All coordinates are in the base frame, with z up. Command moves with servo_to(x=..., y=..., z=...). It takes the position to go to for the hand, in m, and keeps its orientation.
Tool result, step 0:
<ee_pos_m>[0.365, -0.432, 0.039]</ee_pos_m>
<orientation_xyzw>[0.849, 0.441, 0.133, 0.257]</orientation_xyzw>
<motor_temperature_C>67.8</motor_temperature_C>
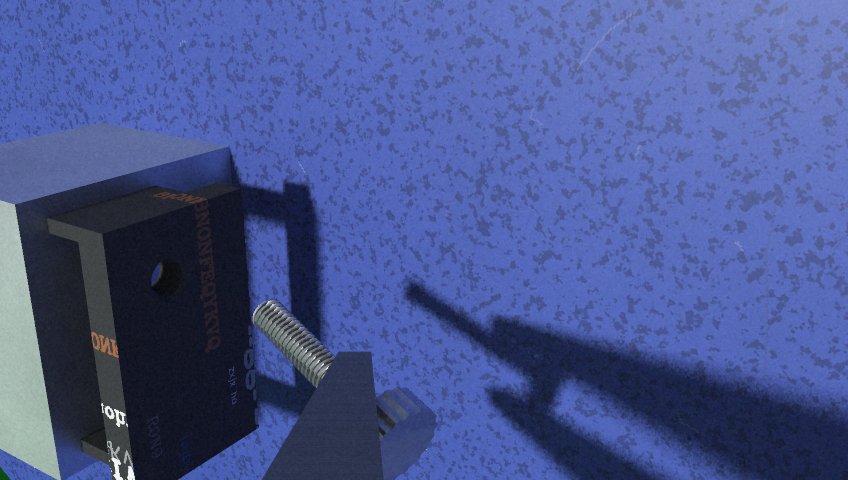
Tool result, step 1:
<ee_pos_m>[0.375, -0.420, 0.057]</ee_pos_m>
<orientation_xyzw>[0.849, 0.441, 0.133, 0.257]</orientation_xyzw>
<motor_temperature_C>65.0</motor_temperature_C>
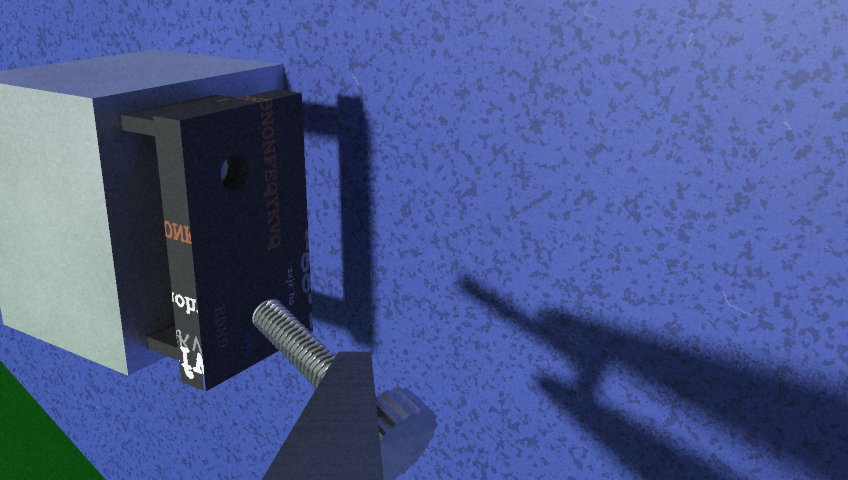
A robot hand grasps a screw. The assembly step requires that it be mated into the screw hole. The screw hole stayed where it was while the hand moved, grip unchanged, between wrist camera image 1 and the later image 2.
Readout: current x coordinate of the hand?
0.375 m
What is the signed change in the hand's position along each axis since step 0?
[0.010, 0.012, 0.018]
